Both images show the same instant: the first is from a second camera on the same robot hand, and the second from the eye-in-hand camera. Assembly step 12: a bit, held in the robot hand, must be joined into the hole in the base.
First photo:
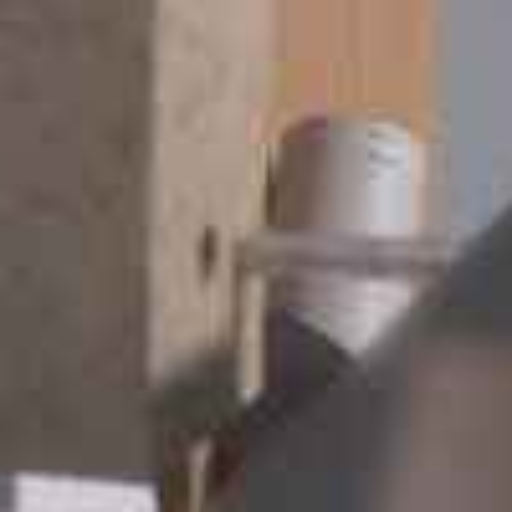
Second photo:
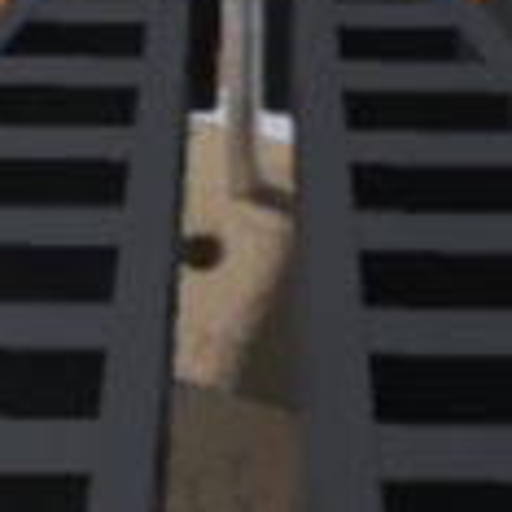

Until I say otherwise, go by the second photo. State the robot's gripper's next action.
Shift the bit 4 mm left and 8 mm closer to the camera. Then guide it straight in.
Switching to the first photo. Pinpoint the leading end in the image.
[242, 252]
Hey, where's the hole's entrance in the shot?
[208, 256]
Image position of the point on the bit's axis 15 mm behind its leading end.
[434, 261]
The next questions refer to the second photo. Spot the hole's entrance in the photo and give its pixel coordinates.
[202, 250]
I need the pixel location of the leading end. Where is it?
[243, 185]
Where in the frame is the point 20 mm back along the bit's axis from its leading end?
[242, 11]
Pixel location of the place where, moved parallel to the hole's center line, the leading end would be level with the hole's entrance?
[243, 186]
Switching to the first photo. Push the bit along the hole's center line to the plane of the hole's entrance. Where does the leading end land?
[240, 252]
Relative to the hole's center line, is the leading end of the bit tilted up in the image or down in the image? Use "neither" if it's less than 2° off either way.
neither
